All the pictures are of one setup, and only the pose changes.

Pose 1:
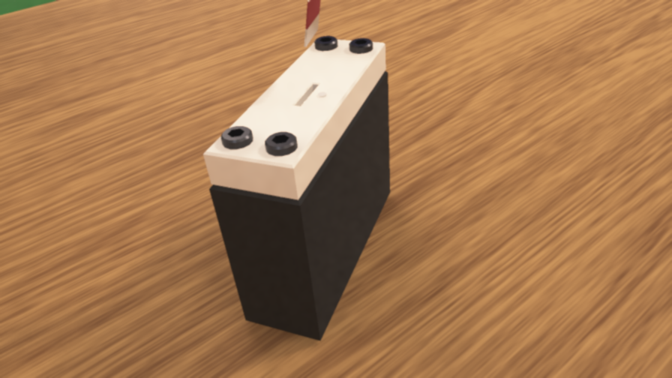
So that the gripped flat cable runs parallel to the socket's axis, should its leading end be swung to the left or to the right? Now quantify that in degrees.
Right, 10°
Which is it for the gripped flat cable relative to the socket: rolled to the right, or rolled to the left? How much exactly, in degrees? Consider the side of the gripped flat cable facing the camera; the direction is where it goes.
Right, 7°
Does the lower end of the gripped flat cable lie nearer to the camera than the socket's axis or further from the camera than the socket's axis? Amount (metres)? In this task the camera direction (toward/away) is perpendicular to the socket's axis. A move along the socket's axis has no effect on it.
Further, 0.0054 m
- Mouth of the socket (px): (306,93)

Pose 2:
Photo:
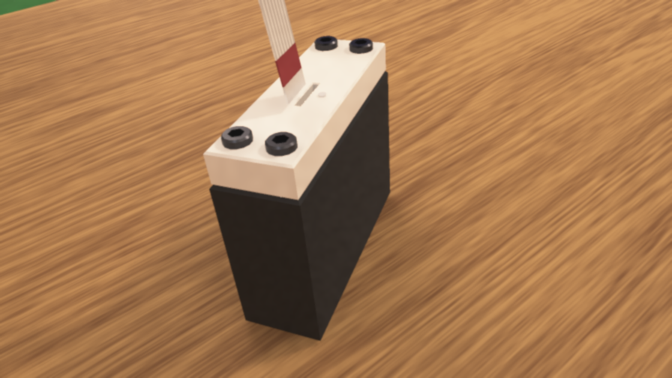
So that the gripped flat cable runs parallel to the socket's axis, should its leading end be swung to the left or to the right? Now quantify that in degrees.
Left, 7°
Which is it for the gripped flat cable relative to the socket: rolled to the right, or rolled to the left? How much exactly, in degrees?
Right, 1°
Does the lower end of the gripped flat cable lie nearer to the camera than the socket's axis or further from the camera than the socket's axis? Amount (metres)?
Nearer, 0.0029 m
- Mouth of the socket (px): (306,93)

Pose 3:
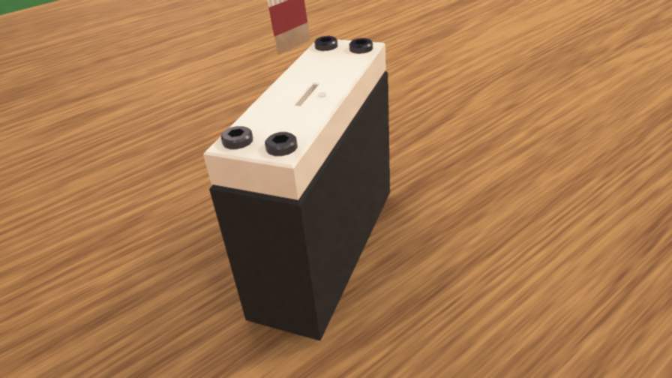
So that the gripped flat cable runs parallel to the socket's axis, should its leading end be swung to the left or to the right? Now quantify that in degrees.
Left, 2°
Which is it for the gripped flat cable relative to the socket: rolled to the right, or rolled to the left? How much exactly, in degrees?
Left, 20°
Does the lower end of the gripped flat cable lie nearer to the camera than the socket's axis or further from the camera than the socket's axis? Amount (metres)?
Further, 0.0008 m
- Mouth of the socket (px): (306,93)

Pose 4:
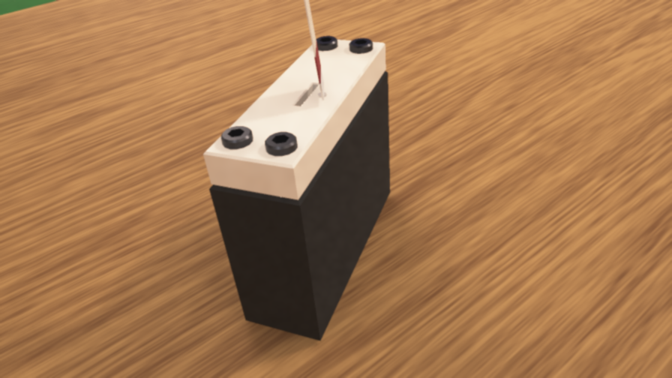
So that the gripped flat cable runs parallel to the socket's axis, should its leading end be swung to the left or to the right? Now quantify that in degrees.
Left, 4°
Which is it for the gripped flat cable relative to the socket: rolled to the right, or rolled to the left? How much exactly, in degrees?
Right, 22°
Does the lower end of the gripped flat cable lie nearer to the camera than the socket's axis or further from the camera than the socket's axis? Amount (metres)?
Nearer, 0.0017 m
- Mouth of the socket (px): (306,93)

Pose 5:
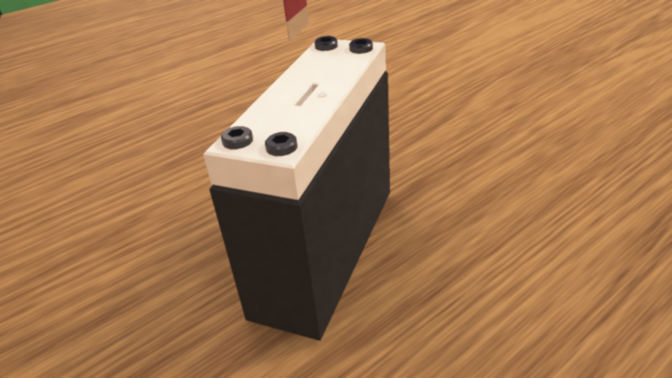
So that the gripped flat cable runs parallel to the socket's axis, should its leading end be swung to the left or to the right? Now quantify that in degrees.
0°
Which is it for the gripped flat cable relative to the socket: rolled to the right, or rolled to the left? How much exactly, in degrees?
0°
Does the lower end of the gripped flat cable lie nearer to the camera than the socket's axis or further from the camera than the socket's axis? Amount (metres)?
0.0000 m
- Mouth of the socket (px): (306,93)

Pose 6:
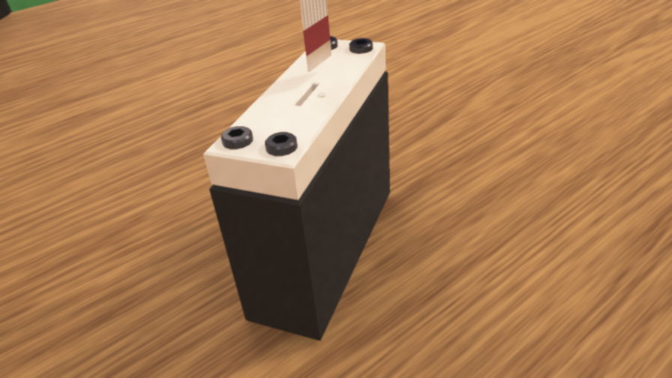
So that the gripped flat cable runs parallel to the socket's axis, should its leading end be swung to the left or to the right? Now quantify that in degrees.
0°
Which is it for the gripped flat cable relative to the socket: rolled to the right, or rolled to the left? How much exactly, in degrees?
Left, 11°
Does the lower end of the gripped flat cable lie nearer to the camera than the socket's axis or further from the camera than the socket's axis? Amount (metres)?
Further, 0.0079 m
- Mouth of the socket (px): (306,93)

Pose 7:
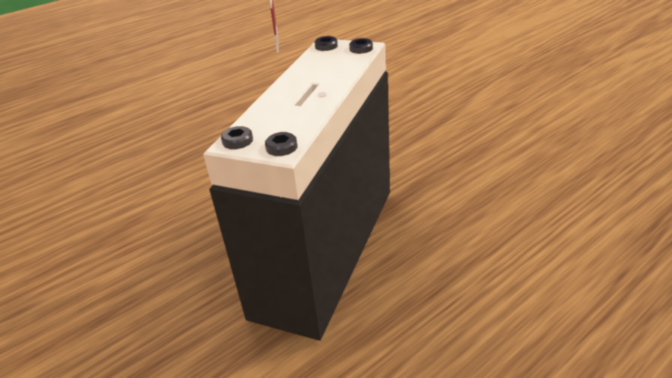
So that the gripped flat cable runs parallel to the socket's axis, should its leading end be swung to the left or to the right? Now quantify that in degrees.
0°
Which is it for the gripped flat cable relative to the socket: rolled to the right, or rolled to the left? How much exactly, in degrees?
Right, 26°
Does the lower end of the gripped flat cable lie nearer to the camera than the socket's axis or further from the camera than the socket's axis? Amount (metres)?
Further, 0.0097 m
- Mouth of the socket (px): (306,93)

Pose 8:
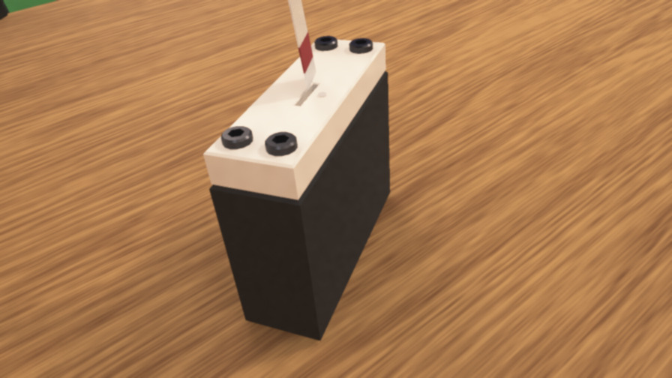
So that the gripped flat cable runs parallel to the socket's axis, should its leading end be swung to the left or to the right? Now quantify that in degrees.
Left, 5°
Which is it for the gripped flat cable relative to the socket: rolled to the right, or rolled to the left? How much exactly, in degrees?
Right, 13°
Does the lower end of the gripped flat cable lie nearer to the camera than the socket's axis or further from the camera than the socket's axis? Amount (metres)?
Further, 0.0039 m
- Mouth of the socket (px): (306,93)
